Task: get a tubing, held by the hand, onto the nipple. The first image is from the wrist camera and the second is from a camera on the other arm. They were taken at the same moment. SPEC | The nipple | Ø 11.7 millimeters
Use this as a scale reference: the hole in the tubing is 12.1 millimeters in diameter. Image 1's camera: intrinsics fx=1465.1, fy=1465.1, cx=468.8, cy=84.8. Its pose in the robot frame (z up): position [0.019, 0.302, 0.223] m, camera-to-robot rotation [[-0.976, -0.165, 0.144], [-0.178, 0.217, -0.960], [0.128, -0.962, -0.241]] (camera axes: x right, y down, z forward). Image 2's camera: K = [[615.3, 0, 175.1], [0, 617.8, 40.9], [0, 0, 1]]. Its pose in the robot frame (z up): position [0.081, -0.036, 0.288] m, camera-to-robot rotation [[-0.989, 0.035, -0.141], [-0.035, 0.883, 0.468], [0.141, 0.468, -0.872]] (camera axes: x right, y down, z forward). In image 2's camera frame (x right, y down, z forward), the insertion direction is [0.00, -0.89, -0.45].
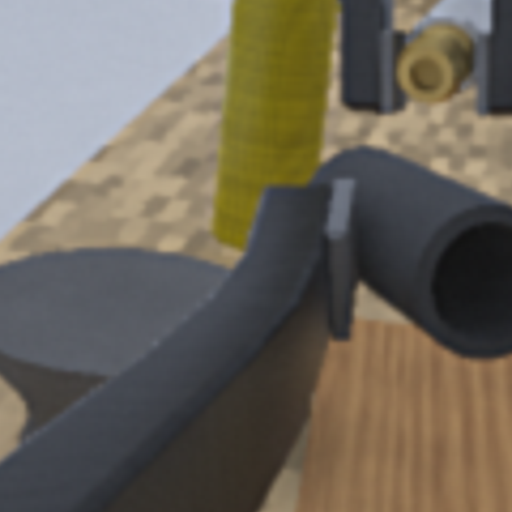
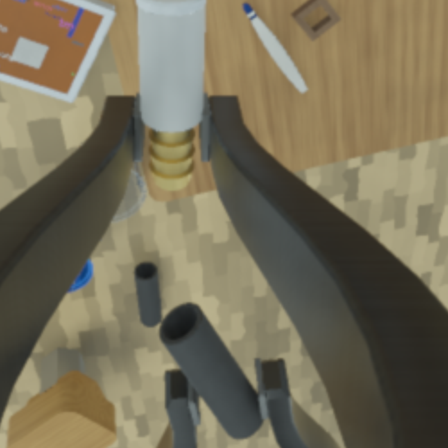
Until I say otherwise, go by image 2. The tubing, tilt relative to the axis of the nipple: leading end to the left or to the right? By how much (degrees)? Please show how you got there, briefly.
Leading end at [180, 322]
30 mm back along its center line: [223, 386]
If it were straight, that would be at [179, 385]
The difference has a component of 43.5 px to the right
At about 3.04 px/mm, that's 43.5 / 3.04 = 14.3 mm
Its rear end leans asin(14.3 / 30) = 28° that way, so its leading end points to the left
Answer: 28° left

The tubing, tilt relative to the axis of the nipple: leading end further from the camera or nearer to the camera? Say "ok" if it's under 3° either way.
further

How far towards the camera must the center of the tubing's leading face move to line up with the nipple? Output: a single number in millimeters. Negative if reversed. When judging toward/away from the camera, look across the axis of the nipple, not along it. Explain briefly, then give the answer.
Image 2: leading end at [180, 322], nipple at [172, 178]
Image 1: leading end at [362, 206], nipple at [426, 75]
Let g be the gap along the axis, d the offset away from image 2's camera, and s the offset to the right in image 2
s ≈ 2.3 mm
In image 2 it looks 43.4 mm out along the axis: 0.78 g - 0.63 d + 0.01 s = 43.4
In image 1 it looks 17.7 mm out along the axis: 0.25 g + 0.71 d - 0.66 s = 17.7
Solving: g = 60.3 mm, d = 5.8 mm
Answer: 5.8

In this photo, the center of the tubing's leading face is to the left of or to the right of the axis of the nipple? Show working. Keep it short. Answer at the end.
Leading end at [180, 322], nipple at [172, 178]
Gap along the axis ≈ 60.3 mm
Pushed straight on, it lands at [180, 165]
Its miss has a component of 8.7 px to the right
Scale that way ≈ 3.81 px/mm
Offset = 8.7 / 3.81 = 2.3 mm
Answer: right
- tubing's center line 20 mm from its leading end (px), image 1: [410, 235]
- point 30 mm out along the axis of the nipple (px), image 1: [390, 113]
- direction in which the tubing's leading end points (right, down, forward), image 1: [-0.34, -0.09, 0.93]
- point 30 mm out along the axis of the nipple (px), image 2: [172, 264]
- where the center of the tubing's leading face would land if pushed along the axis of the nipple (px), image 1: [440, 107]

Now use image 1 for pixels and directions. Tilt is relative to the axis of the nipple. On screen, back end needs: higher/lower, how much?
Lower, 6°
